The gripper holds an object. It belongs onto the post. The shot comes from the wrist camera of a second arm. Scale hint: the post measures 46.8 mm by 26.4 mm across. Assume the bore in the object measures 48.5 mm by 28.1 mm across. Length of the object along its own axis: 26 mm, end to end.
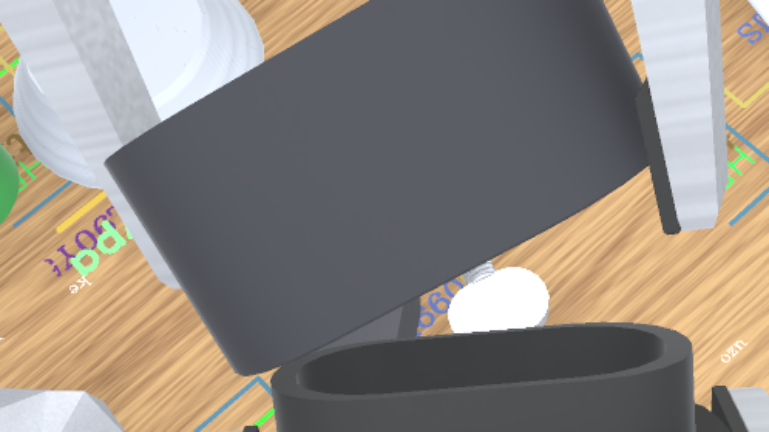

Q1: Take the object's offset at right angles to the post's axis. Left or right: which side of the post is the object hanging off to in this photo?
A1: left

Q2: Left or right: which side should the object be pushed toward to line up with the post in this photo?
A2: right

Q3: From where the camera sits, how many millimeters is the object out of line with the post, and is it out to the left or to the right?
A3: 2.6 mm, to the left

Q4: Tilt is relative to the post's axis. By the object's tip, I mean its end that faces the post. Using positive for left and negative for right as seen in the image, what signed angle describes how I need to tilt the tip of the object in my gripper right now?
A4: 23.7°

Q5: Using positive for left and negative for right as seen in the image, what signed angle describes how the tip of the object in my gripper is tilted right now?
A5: -23.7°

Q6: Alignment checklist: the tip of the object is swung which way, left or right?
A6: right
